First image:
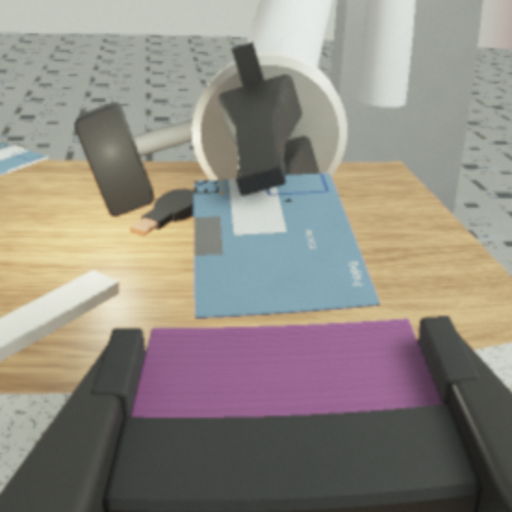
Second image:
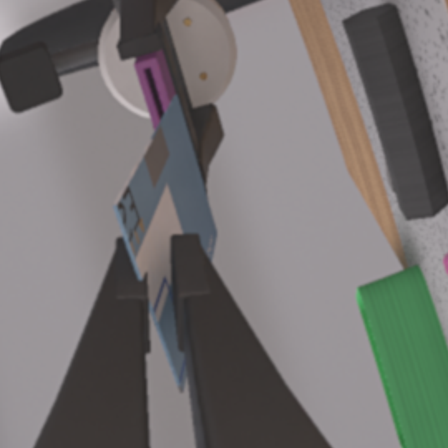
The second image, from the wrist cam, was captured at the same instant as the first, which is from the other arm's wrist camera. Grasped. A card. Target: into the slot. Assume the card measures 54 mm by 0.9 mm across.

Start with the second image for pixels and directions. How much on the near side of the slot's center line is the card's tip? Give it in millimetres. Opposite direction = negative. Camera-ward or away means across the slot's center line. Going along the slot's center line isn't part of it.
-0.6
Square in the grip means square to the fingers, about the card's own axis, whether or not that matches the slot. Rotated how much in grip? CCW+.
+14.9°
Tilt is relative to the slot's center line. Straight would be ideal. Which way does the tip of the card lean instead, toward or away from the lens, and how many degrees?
Away from the lens, 1.8°
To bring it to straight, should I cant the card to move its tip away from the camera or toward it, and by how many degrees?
Tip toward the camera, 1.8°
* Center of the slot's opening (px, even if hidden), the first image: (281, 340)
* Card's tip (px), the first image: (288, 312)
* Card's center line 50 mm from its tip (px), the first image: (271, 224)
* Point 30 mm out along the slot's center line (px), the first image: (276, 283)
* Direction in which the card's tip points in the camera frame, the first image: [0.07, 0.38, -0.92]
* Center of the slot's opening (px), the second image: (167, 134)
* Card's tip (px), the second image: (197, 166)
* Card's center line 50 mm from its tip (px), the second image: (175, 234)
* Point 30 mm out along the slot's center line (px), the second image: (166, 165)
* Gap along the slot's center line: 30.7 mm
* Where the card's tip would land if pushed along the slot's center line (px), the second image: (194, 134)
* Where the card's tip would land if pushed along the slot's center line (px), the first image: (294, 373)
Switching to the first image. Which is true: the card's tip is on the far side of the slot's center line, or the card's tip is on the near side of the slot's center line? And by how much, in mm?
Far side, 10.4 mm
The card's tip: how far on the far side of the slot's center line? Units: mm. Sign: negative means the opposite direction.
10.4
